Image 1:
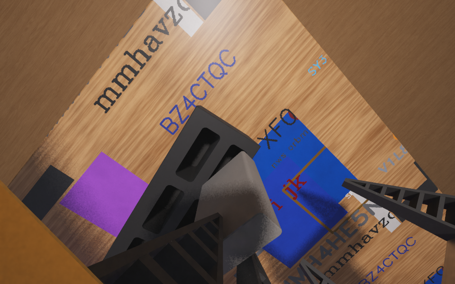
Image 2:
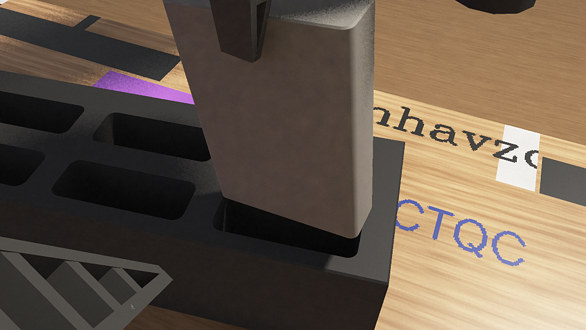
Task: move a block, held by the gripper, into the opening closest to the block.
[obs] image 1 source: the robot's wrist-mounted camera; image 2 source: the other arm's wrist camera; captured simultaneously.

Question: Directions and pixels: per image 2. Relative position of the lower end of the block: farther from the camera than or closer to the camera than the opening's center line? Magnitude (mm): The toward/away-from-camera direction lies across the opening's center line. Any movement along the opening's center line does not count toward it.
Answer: 0 mm

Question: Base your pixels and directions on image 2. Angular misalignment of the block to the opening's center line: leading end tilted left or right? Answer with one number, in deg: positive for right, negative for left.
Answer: +7

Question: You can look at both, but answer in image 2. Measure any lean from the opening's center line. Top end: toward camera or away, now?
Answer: away

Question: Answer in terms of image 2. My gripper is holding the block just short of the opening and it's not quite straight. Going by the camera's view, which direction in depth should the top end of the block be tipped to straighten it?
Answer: Toward the camera

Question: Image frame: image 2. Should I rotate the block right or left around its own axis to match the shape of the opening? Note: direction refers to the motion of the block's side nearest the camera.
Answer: right
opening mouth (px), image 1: (225, 171)
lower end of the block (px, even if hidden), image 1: (227, 174)
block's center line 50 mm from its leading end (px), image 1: (229, 220)
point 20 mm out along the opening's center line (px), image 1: (227, 180)
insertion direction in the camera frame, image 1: [-0.10, -0.20, 0.97]
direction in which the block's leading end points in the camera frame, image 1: [-0.03, -0.31, 0.95]
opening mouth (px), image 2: (287, 222)
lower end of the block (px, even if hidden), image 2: (294, 199)
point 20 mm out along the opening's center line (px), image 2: (288, 184)
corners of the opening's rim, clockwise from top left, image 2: (226, 189), (364, 216), (356, 260), (209, 228)
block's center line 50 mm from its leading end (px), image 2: (274, 68)
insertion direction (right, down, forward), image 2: [-0.02, 0.68, 0.73]
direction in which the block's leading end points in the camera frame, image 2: [0.10, 0.71, 0.70]
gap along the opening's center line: 13 mm
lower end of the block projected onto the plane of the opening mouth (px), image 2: (293, 223)
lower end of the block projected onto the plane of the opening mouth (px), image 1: (226, 169)

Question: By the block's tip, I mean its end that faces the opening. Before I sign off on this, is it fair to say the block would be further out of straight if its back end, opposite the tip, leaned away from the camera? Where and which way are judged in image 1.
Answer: Yes

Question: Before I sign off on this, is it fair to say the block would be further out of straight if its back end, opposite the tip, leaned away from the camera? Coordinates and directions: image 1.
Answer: Yes
